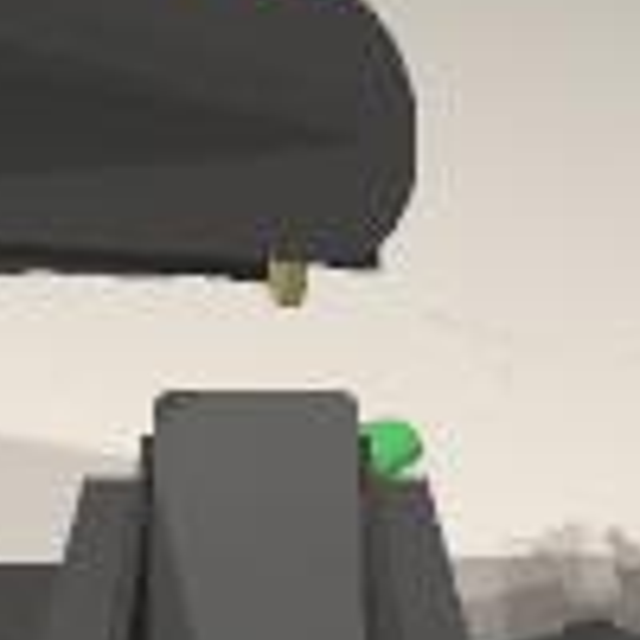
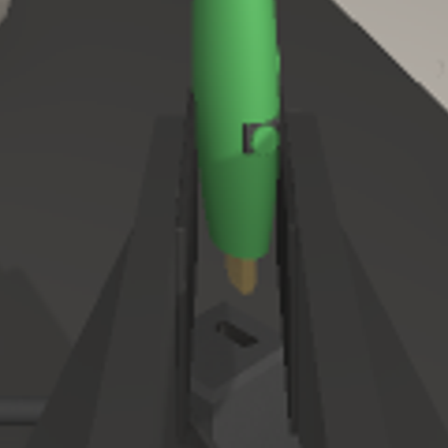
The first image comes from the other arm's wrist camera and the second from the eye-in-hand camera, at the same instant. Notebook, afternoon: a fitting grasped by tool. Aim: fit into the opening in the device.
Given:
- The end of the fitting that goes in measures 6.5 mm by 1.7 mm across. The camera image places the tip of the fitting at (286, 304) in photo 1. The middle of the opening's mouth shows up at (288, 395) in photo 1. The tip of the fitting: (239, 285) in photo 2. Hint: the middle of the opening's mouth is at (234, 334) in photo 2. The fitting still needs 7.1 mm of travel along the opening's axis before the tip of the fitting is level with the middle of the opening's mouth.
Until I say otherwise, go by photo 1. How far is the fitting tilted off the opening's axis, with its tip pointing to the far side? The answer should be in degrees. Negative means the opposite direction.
0.0

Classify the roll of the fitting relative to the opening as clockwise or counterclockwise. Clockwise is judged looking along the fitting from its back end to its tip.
Clockwise
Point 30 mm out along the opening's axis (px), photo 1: (284, 37)
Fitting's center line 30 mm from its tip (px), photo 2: (234, 61)
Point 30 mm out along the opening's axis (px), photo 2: (229, 111)
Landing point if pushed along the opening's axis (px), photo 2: (241, 338)
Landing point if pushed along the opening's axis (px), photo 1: (287, 394)
